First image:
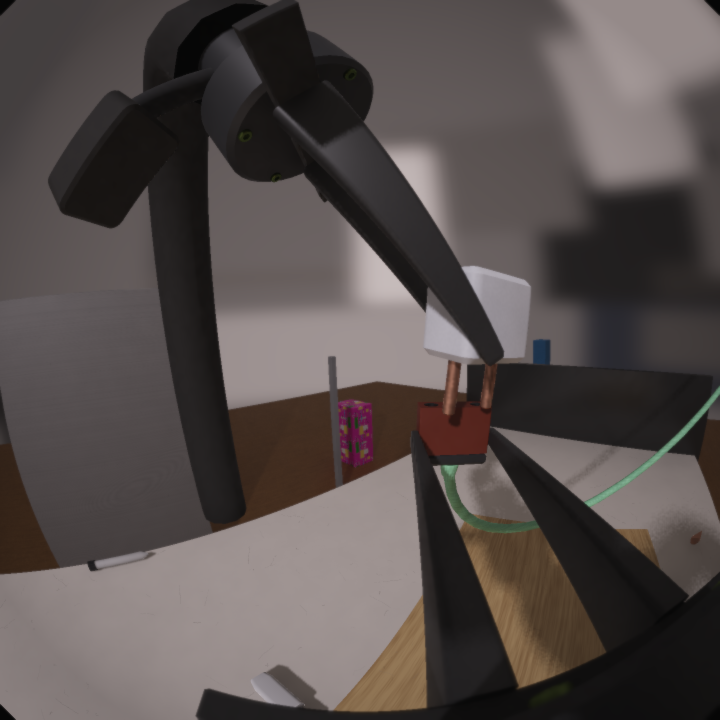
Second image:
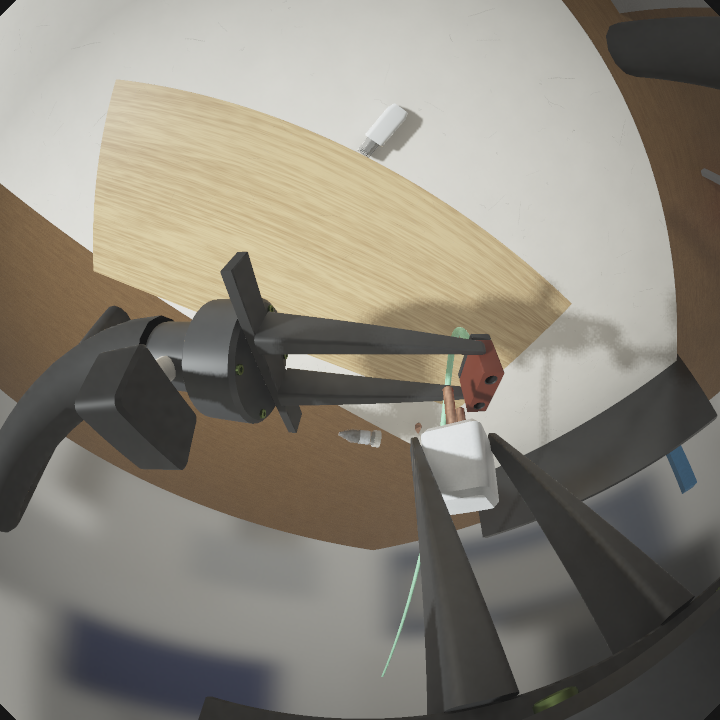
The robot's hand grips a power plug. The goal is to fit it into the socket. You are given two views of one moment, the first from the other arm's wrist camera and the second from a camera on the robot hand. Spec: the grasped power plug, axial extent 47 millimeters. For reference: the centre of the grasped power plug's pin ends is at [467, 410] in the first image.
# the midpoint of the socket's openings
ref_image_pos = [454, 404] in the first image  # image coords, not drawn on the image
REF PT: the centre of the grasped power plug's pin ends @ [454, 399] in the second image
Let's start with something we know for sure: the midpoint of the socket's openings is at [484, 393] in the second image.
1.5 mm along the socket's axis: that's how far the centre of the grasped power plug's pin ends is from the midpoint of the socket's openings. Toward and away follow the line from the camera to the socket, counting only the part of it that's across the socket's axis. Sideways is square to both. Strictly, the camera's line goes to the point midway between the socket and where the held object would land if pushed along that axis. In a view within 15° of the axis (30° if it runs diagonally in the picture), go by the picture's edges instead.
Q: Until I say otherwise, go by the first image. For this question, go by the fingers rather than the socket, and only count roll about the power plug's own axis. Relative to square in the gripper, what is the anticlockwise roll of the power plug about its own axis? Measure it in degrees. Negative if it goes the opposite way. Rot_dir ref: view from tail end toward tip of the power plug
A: 30
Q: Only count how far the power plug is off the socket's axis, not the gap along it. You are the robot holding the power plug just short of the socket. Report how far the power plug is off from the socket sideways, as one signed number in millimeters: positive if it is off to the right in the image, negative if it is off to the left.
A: +5.2 mm
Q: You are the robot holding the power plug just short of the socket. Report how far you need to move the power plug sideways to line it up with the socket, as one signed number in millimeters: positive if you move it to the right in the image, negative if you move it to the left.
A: -5.2 mm
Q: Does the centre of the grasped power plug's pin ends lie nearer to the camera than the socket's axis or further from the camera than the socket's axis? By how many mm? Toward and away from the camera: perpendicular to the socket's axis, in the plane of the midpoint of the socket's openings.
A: Nearer, 13.9 mm
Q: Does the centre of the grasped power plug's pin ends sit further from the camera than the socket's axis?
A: No
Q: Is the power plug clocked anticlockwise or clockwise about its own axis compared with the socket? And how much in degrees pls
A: Anticlockwise, 29 degrees
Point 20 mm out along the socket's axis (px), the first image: [457, 354]
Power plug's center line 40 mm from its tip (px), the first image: [480, 295]
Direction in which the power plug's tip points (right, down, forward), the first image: [-0.07, 0.98, 0.17]
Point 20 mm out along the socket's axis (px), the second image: [495, 432]
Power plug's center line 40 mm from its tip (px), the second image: [463, 488]
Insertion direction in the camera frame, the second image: [0.00, -0.73, 0.68]
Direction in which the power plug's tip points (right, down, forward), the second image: [0.06, -0.77, 0.63]
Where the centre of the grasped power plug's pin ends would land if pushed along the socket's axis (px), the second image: [453, 396]
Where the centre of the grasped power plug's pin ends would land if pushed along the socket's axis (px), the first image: [467, 414]
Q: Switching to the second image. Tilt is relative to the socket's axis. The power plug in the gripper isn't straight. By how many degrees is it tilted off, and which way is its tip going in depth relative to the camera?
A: 2°, tip toward the camera
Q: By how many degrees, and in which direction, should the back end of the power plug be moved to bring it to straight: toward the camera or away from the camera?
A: 2°, toward the camera
